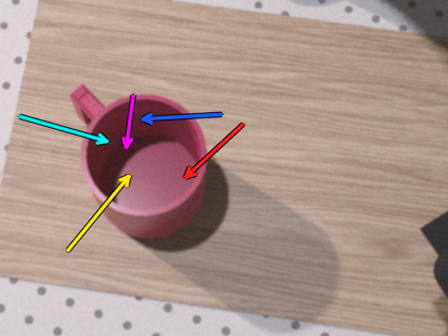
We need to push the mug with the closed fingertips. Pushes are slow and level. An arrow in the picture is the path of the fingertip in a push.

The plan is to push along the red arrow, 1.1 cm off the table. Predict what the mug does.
It slides, and turns clockwise by about 15° (seen from above).
